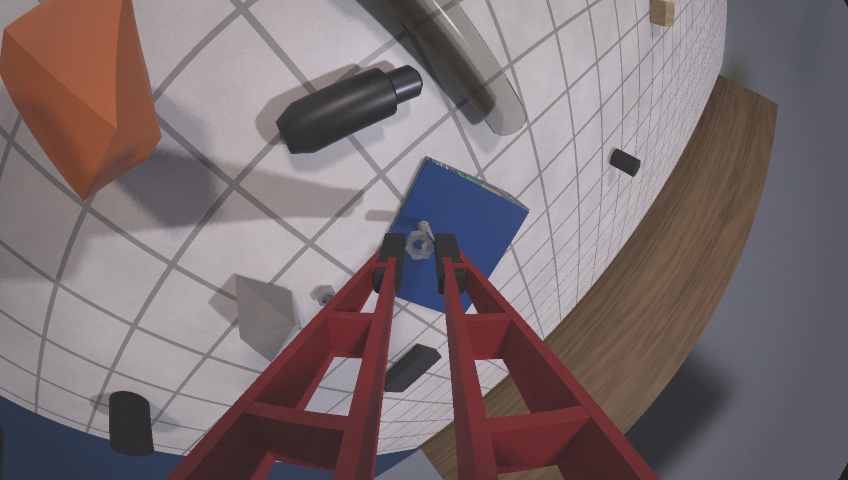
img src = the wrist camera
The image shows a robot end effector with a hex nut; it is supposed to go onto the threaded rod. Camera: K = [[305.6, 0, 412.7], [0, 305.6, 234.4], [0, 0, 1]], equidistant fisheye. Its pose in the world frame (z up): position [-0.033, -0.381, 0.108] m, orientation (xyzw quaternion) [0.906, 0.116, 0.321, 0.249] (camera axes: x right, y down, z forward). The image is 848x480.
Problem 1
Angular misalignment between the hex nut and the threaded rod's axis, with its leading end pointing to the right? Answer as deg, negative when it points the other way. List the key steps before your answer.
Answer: Leading end at (419, 242)
10 mm back along its center line: (419, 253)
If it were straight, that would be at (422, 253)
The difference has a component of 2.7 px to the left
At about 2.83 px/mm, that's 2.7 / 2.83 = 1.0 mm
Its rear end leans asin(1.0 / 10) = 6° that way, so its leading end points to the right
Answer: 6

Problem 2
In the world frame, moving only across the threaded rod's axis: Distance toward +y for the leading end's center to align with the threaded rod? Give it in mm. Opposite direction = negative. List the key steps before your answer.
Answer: Move to the right ≈ 3.0 mm, along [0.71, 0.59, 0.38]
Move away from the viewer ≈ 6.4 mm, along [0.49, -0.80, 0.33]
y: 3.0 × 0.59 + 6.4 × -0.8 = -3.4 mm
Answer: -3.4

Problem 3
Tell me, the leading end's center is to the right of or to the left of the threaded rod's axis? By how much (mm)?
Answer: 3.0 mm left

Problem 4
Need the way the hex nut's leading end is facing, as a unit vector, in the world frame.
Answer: [0.59, -0.03, -0.80]

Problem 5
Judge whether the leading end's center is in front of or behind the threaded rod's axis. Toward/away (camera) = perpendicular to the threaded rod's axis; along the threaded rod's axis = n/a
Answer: in front

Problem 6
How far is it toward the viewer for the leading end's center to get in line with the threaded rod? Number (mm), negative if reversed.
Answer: -6.4

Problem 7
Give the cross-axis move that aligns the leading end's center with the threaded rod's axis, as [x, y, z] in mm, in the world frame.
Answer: [5.3, -3.3, 3.3]

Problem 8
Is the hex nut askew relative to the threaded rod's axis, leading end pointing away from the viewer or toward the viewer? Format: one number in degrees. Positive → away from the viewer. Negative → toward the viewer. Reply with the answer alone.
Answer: 3
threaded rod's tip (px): (429, 246)
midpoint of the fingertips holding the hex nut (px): (419, 241)
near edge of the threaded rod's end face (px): (427, 240)
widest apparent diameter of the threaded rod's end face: 14 px
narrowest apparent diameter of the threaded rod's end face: 12 px
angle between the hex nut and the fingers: 0 degrees
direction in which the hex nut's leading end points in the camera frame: [0.02, -0.37, 0.93]
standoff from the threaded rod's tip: 7.3 mm
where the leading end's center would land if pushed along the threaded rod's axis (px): (418, 234)
